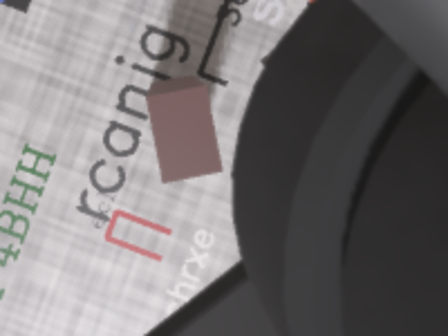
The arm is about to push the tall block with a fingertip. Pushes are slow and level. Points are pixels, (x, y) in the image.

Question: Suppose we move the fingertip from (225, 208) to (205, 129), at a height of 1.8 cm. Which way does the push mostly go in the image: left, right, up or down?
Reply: up

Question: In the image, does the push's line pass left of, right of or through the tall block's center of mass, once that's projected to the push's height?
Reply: Right of it

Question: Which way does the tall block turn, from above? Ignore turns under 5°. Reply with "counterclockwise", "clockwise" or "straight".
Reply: counterclockwise
